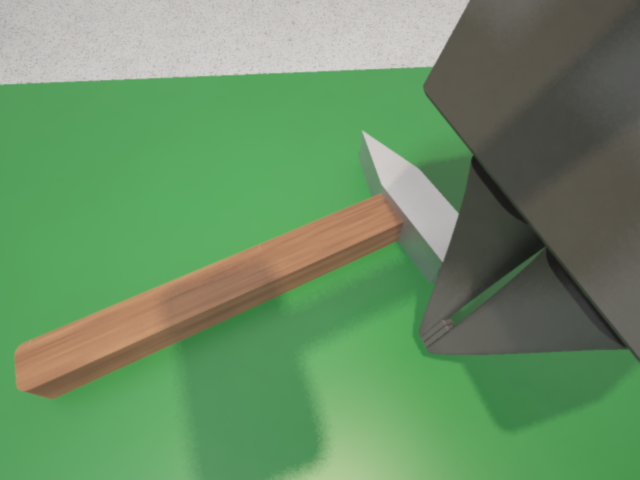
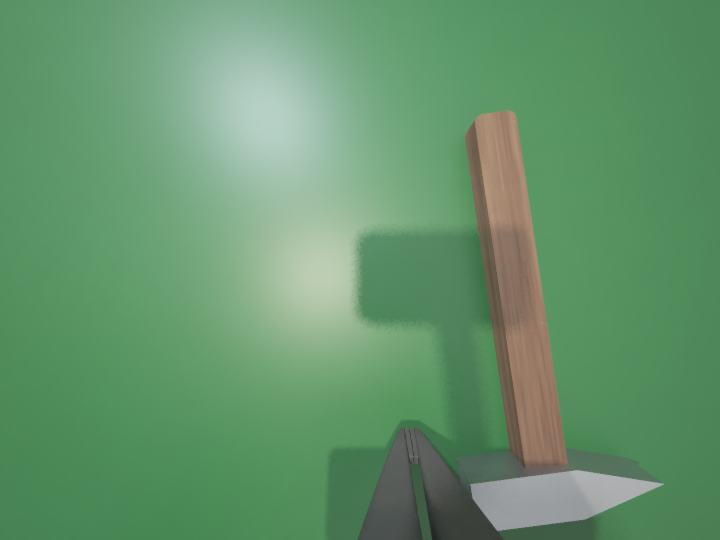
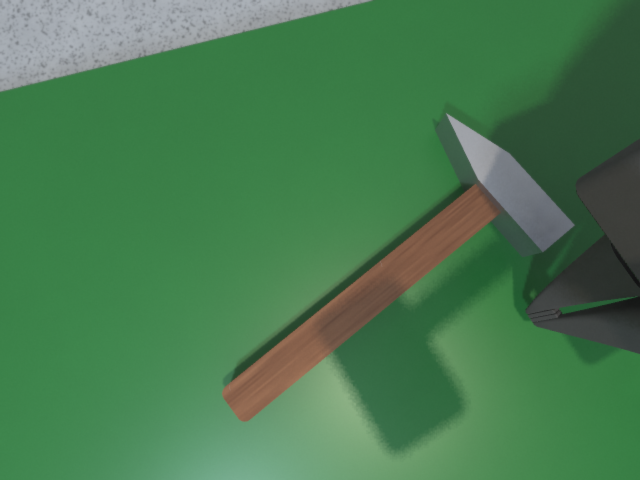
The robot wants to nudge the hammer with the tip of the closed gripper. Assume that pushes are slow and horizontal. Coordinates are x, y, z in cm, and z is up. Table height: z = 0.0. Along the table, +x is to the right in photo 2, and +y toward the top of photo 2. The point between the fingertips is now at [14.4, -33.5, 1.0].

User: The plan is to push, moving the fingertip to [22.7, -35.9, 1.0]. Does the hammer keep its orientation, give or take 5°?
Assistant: Yes
